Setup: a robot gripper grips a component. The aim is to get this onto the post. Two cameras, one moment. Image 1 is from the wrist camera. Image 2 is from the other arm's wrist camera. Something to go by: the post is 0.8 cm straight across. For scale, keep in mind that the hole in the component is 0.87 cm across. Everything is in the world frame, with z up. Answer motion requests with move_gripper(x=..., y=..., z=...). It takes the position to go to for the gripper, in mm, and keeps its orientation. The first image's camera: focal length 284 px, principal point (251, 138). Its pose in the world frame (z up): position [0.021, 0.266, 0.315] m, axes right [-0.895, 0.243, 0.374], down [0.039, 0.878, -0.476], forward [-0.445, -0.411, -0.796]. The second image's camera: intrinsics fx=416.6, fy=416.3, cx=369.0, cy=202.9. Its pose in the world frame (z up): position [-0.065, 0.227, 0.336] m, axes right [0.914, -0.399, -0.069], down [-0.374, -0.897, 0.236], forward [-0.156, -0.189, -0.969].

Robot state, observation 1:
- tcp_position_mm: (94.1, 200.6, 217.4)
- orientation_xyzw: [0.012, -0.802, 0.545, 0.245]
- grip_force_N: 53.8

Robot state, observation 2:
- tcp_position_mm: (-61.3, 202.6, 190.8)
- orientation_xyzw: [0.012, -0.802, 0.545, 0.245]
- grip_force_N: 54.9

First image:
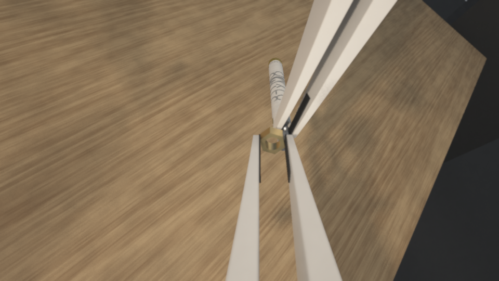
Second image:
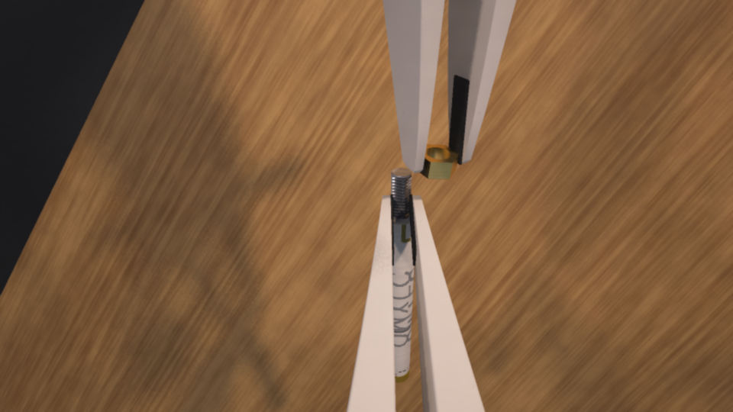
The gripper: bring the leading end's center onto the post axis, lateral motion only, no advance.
move_gripper(x=-71.2, y=209.2, z=184.1)
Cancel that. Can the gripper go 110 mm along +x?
move_gripper(x=48.7, y=202.6, z=190.8)
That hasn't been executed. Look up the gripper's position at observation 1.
(94.1, 200.6, 217.4)
